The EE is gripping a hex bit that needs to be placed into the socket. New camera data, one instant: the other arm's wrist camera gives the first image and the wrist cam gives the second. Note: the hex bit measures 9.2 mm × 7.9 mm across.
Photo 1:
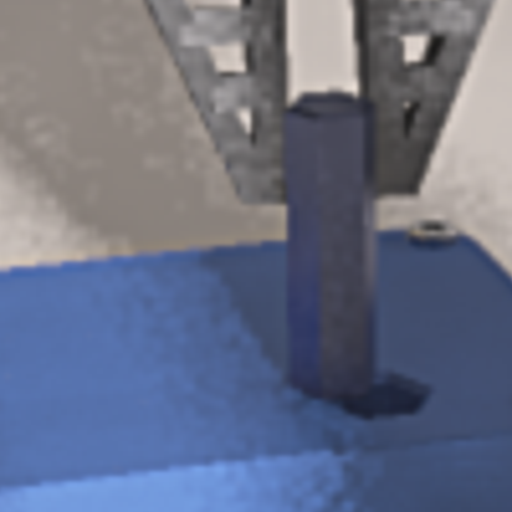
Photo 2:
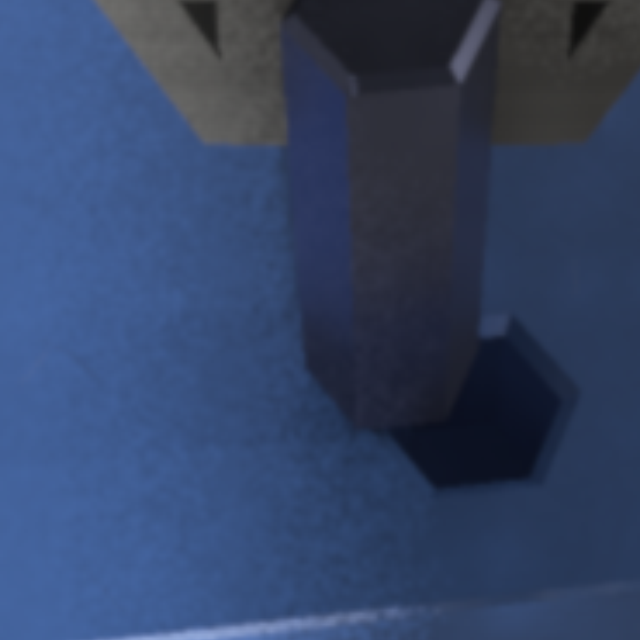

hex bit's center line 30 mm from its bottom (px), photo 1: (329, 102)
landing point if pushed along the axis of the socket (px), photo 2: (391, 364)
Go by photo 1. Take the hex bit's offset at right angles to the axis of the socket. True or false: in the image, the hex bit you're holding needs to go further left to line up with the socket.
False
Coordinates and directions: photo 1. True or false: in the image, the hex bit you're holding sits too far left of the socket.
True
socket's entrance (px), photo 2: (470, 403)
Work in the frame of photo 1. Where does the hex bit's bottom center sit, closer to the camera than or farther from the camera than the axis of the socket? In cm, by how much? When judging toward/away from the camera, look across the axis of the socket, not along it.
farther, 0.16 cm
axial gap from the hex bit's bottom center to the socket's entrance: 0.01 cm
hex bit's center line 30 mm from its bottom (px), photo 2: (390, 6)
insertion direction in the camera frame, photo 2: [0.00, 0.56, 0.83]
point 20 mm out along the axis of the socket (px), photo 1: (376, 206)
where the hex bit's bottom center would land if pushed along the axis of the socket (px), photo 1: (333, 387)
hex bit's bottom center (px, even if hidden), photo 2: (391, 363)
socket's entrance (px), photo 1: (377, 394)
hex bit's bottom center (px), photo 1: (333, 386)
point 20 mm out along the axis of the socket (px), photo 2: (484, 191)
